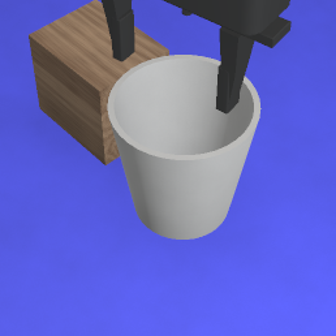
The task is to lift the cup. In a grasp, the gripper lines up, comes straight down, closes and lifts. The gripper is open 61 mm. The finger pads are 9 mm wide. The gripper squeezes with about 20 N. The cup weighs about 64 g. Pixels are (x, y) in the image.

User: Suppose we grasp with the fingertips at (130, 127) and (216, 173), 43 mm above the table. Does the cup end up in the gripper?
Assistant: No
